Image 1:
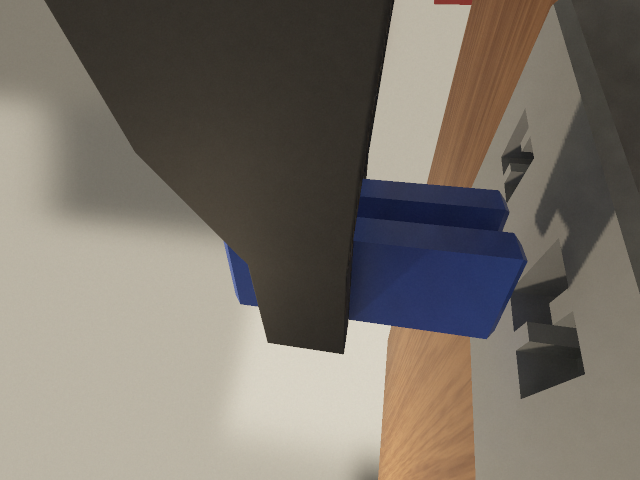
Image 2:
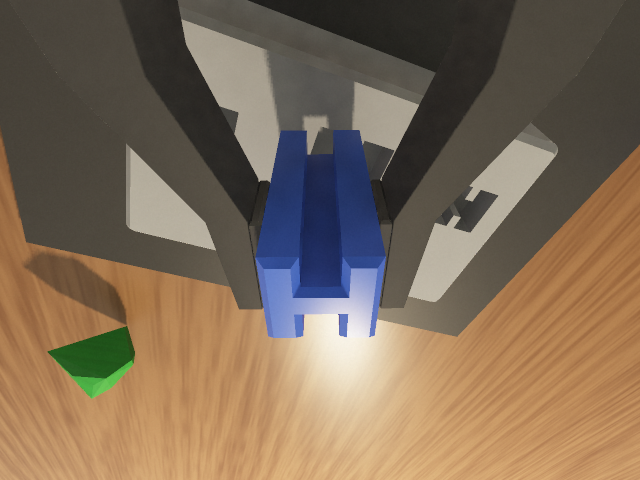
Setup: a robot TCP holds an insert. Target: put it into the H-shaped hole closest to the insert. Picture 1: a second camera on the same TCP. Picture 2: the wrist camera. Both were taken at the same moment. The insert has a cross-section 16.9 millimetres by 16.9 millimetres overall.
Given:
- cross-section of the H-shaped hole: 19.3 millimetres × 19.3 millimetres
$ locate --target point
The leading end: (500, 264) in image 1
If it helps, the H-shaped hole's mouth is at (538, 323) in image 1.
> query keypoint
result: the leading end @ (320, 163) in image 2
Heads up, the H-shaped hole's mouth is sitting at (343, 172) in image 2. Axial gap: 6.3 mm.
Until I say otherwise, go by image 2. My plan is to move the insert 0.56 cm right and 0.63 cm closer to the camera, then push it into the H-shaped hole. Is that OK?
No. That move goes the wrong way. Turn the insert 19° clockwise, as seen from its rear end. Shift the insert 0.56 cm right and 0.63 cm farther from the camera. Then push it straight in.
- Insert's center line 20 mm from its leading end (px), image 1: (374, 250)
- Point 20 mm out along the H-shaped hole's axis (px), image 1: (407, 305)
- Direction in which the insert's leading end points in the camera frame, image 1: [0.98, 0.11, -0.15]
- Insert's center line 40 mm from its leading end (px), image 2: (321, 291)
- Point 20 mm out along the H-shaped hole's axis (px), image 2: (348, 218)
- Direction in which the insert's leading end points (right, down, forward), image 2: [0.00, -0.64, 0.77]
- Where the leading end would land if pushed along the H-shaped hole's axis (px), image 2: (320, 151)
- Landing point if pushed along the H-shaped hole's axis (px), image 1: (542, 269)
